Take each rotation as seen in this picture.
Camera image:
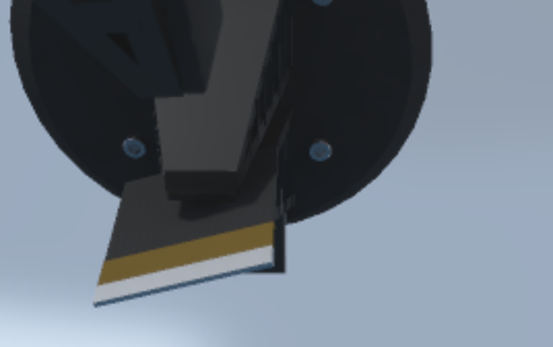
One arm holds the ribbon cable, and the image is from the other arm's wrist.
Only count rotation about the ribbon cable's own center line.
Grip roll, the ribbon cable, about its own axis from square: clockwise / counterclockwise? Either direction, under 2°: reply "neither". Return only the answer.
Counterclockwise
